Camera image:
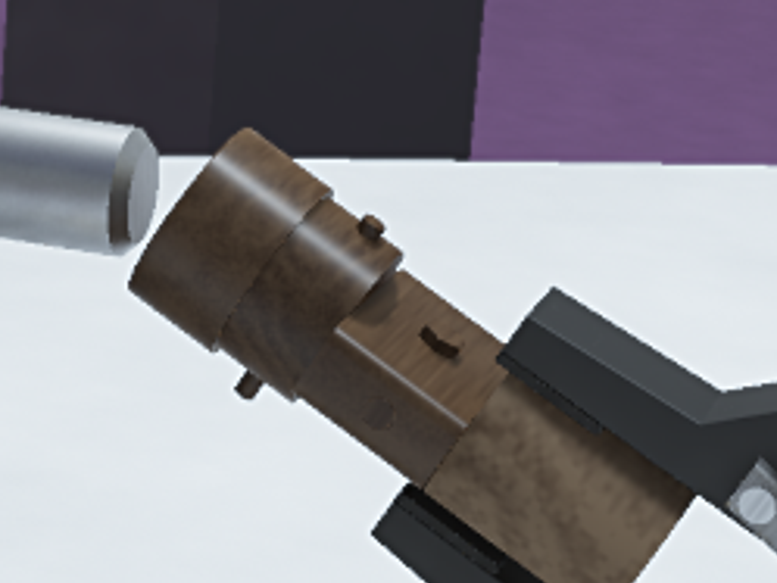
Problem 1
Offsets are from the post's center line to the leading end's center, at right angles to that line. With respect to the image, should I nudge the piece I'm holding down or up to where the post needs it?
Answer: up
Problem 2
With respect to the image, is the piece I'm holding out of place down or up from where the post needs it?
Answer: down
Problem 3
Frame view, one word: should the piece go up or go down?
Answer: up
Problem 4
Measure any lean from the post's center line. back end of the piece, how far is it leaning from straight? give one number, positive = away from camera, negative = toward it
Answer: +7°
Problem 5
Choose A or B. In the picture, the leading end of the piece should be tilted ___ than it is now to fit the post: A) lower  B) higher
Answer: A
